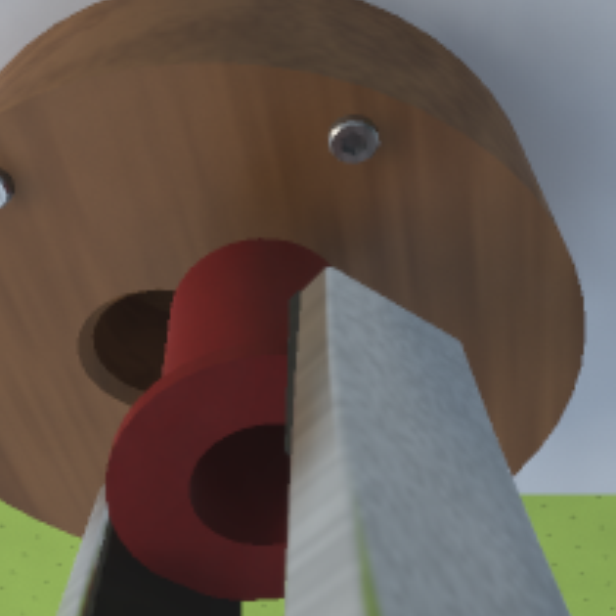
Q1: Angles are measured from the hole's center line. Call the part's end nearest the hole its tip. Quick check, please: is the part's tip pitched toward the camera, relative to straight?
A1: No

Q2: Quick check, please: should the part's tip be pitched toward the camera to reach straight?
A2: Yes

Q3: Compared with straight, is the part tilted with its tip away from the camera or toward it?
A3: It's tilted with its tip away from the camera.

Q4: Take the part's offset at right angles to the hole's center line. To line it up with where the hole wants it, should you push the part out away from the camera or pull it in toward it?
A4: Push out

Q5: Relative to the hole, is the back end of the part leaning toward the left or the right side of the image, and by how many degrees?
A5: Toward the right side, 4 degrees

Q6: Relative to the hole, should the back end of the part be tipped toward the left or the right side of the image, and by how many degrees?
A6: Toward the left side, 4 degrees

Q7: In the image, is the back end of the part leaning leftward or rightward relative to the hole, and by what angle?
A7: Rightward, 4°

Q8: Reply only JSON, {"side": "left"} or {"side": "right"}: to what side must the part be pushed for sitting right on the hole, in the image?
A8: {"side": "left"}

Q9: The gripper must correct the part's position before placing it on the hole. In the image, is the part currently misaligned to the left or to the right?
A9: To the right
